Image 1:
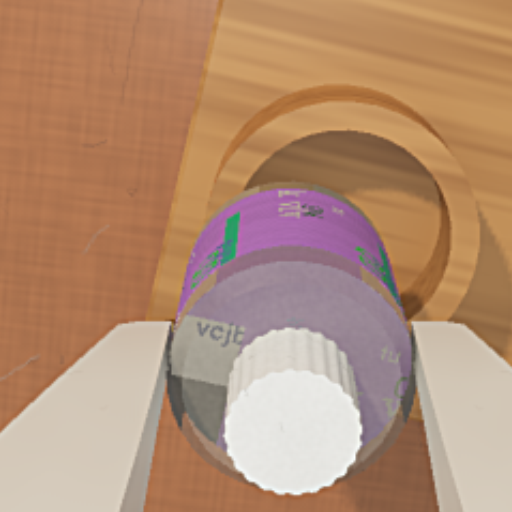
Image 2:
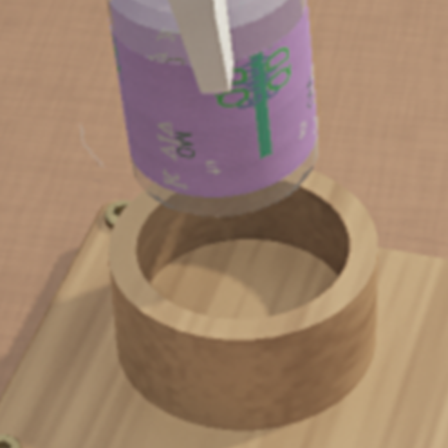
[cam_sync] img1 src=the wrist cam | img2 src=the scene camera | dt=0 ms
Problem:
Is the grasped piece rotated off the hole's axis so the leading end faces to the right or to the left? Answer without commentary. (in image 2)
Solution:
Right

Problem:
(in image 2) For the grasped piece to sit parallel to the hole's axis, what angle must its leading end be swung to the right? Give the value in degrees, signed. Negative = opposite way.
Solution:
-3

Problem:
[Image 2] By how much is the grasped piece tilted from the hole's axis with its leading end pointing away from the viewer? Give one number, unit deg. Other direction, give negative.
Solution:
0

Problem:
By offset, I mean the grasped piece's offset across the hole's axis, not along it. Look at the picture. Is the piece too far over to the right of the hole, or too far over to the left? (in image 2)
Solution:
left

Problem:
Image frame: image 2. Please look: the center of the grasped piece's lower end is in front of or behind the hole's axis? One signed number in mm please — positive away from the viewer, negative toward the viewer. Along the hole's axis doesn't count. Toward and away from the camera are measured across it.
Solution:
+9

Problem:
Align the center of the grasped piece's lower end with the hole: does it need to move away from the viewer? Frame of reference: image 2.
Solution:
No
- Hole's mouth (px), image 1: (341, 238)
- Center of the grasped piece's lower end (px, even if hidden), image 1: (288, 274)
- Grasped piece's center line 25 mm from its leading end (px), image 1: (290, 339)
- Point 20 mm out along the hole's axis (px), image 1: (347, 274)
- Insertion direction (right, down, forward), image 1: [0.00, -0.21, 0.98]
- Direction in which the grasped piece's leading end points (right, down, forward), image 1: [-0.01, -0.27, 0.96]
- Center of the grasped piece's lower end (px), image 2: (225, 162)
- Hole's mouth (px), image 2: (243, 245)
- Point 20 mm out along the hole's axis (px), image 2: (239, 149)
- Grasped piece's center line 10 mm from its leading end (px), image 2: (220, 114)
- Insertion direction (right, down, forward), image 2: [0.03, 0.76, 0.65]
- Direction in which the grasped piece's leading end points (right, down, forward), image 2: [0.08, 0.75, 0.66]
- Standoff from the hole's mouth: 10 mm
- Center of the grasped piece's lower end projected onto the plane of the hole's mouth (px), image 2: (227, 211)
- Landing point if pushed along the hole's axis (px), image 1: (288, 256)
